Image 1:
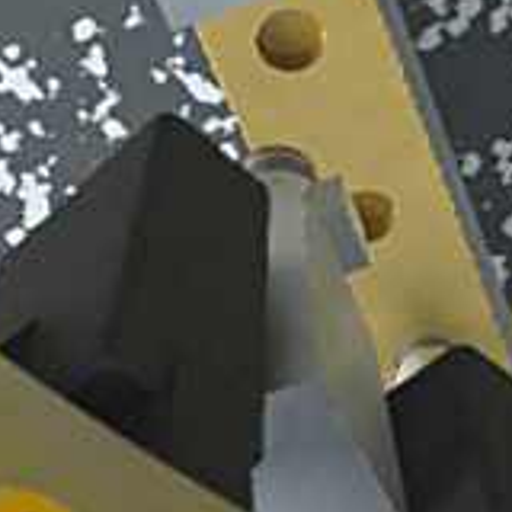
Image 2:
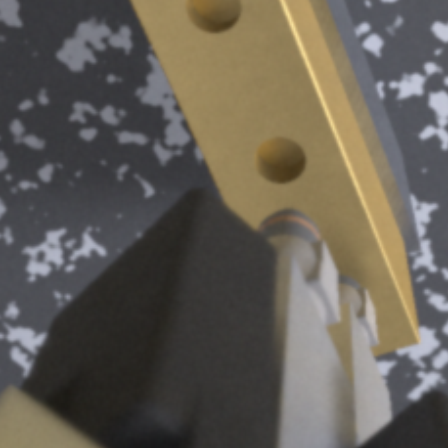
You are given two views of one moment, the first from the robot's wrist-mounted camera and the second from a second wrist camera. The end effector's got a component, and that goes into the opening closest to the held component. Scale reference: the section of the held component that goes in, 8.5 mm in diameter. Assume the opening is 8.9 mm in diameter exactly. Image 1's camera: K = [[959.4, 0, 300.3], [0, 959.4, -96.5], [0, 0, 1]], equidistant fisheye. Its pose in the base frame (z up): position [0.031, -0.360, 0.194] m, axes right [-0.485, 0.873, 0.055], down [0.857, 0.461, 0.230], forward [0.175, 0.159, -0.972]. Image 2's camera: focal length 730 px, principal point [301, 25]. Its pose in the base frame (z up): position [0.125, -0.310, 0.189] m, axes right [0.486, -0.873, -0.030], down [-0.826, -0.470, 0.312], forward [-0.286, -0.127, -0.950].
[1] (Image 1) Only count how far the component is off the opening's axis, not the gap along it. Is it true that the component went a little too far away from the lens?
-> Yes

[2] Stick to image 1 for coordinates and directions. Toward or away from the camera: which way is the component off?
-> Away from the camera

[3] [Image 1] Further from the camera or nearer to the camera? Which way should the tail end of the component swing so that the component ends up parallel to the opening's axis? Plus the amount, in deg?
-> 0.0 degrees
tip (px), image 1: [276, 169]
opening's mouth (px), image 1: [290, 40]
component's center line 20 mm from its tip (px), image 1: [283, 279]
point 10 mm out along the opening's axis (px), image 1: [294, 71]
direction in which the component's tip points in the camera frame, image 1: [-0.05, -0.23, 0.97]
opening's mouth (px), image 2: [280, 160]
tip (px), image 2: [289, 228]
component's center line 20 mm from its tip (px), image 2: [280, 333]
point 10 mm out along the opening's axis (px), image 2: [276, 191]
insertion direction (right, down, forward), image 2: [0.03, -0.31, 0.95]
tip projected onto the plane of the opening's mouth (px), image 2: [296, 138]
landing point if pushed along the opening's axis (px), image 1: [269, 71]

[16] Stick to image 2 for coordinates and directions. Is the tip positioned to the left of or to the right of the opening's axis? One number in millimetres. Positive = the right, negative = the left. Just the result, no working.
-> 2.3
